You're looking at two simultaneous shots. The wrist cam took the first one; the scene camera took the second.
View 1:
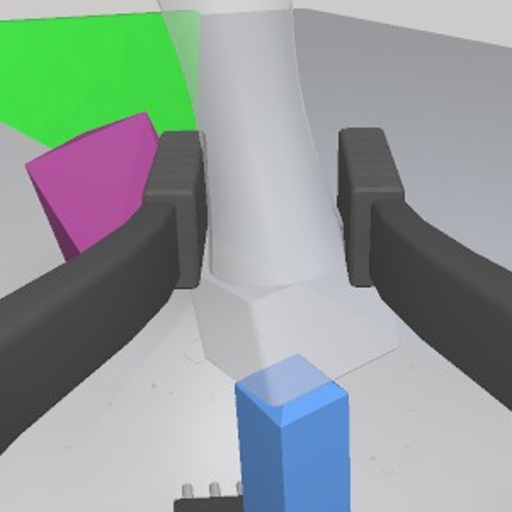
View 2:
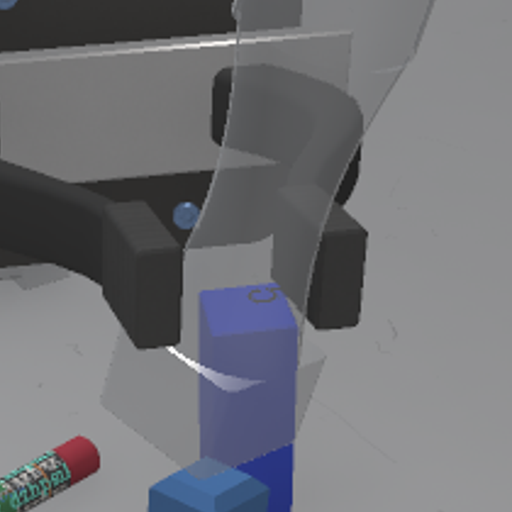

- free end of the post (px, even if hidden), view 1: (290, 377)
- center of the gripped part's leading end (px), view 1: (299, 351)
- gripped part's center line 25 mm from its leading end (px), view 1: (266, 191)
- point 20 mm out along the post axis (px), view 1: (285, 264)
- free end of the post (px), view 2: (210, 476)
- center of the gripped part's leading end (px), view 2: (197, 421)
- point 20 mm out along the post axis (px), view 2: (222, 354)
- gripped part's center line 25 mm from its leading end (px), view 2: (244, 275)
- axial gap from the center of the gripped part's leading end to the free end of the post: 7 mm
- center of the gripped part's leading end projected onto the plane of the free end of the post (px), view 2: (193, 465)
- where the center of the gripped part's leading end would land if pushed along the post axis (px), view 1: (301, 392)

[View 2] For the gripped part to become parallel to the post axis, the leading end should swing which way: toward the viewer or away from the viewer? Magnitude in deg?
6° toward

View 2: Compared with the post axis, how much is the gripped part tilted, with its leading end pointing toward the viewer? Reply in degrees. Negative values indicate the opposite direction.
-6

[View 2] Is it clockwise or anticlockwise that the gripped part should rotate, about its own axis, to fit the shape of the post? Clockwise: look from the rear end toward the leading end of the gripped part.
anticlockwise

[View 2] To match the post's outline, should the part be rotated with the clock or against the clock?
against

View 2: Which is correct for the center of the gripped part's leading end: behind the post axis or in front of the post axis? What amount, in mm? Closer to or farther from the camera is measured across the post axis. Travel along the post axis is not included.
3 mm behind

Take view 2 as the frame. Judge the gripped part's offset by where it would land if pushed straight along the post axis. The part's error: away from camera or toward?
Away from the camera.

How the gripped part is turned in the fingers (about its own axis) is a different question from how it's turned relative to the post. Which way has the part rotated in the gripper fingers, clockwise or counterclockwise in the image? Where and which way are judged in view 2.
Counterclockwise

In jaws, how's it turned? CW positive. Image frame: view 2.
-30°

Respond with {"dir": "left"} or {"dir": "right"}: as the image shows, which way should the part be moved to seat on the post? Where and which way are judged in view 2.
{"dir": "right"}

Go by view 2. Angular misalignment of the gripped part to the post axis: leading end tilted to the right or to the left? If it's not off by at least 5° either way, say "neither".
left

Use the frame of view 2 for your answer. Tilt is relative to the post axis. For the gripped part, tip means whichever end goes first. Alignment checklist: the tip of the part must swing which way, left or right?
right

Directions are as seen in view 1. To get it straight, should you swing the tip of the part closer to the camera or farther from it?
farther

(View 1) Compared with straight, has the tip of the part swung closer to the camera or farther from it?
closer

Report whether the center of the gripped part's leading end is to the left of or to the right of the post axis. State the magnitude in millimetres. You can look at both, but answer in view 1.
2 mm right

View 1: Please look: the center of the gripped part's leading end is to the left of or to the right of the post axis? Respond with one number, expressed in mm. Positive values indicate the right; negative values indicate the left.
2
